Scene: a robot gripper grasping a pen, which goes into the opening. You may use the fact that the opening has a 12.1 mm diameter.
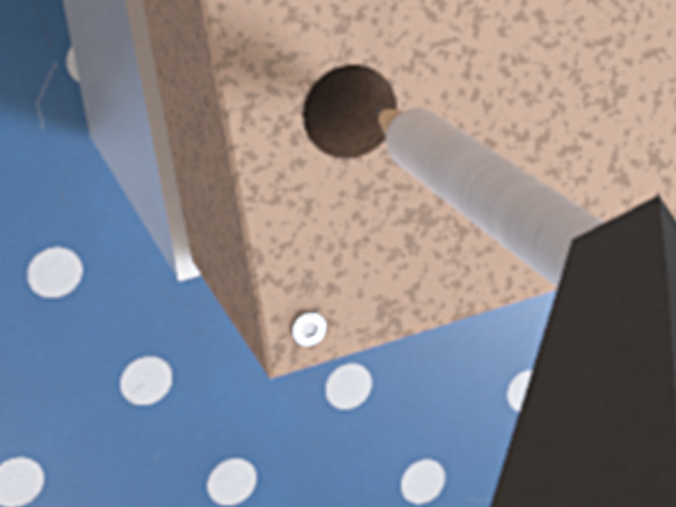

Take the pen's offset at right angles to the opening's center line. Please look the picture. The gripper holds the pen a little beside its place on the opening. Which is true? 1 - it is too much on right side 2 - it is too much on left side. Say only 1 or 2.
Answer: 1

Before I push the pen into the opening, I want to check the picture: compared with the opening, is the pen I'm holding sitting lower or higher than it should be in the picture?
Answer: higher
